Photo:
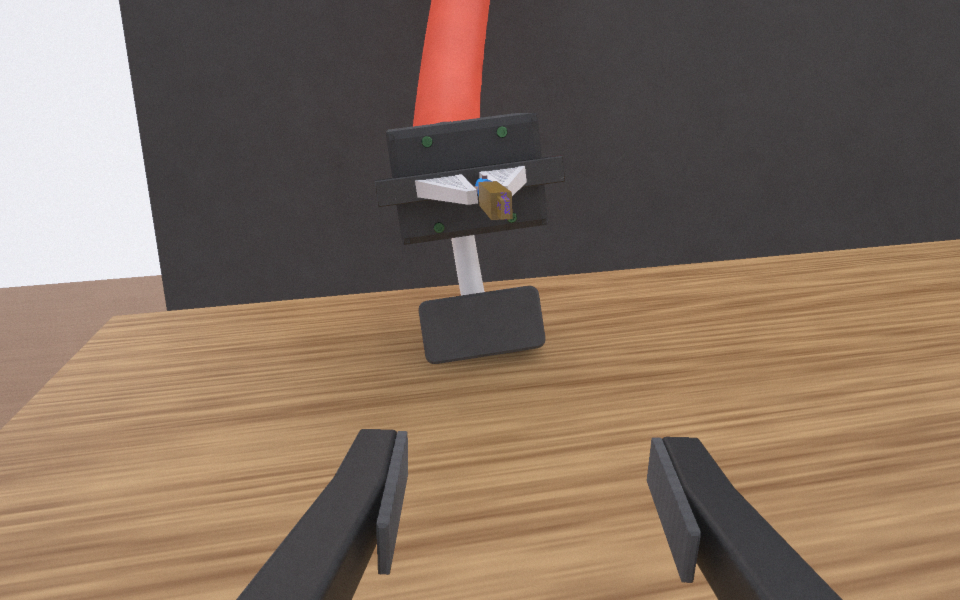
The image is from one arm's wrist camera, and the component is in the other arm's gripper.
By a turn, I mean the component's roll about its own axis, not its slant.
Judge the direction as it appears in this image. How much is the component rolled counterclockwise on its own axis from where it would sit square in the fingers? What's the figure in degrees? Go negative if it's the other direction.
-4.7
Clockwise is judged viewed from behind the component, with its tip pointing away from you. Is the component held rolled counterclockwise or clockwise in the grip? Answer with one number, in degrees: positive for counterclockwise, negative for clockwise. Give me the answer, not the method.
4.7
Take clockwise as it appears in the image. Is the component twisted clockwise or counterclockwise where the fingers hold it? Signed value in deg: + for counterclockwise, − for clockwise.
-4.7
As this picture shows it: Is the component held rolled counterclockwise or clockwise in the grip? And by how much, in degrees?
clockwise, 4.7 degrees
